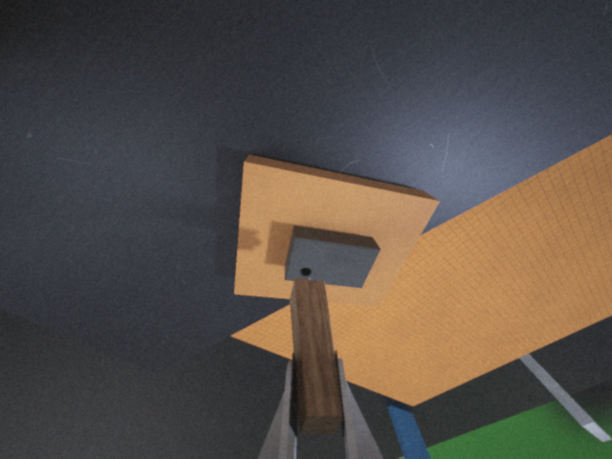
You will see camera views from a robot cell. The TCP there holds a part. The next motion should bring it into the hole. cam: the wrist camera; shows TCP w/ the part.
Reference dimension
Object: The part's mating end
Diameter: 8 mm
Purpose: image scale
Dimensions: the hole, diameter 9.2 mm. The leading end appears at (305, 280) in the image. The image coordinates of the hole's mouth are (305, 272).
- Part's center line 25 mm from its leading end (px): (308, 308)
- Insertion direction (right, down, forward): [-0.08, -0.51, 0.86]
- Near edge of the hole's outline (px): (305, 268)
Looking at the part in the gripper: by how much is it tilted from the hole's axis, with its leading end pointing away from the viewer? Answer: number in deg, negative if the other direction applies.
4
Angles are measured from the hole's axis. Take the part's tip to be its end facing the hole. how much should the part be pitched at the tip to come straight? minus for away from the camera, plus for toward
+4°
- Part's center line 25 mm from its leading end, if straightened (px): (309, 310)
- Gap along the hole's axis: 18.8 mm
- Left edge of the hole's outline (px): (300, 273)
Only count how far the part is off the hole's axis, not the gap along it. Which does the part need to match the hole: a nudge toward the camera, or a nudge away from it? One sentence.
It needs a nudge away from the camera.
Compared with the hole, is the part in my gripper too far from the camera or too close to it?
It's too close to the camera.
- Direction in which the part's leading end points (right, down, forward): [-0.07, -0.45, 0.89]
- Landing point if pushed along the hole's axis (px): (303, 263)
